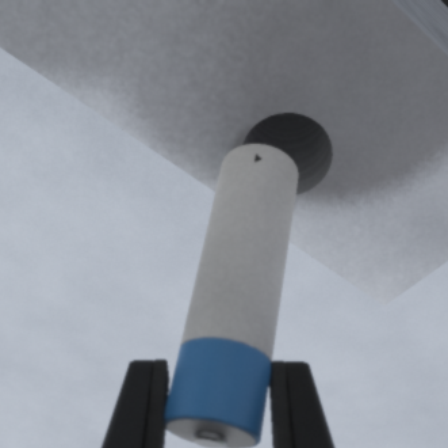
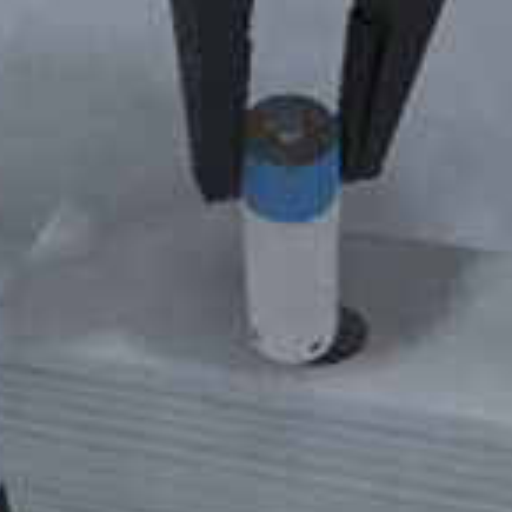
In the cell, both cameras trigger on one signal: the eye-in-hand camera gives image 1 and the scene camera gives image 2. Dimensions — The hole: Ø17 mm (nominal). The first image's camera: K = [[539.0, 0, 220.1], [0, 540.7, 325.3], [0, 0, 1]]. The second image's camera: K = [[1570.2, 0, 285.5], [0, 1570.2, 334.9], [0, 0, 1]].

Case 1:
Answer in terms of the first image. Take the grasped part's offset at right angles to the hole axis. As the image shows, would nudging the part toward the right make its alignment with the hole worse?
No

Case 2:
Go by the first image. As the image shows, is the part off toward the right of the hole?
No

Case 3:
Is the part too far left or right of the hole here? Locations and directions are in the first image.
left

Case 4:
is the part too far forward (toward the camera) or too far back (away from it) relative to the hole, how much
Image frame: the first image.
too far back, 1.2 mm

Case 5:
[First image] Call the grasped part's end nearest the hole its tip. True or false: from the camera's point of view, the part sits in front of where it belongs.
False

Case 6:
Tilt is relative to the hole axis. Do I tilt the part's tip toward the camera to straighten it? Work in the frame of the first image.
No.

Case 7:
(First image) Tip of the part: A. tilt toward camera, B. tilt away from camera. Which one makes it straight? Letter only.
B

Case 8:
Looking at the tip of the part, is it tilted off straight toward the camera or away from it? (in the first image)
Toward

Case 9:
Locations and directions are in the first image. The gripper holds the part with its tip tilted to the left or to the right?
The tip is tilted to the right.

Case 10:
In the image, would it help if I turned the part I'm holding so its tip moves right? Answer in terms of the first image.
No
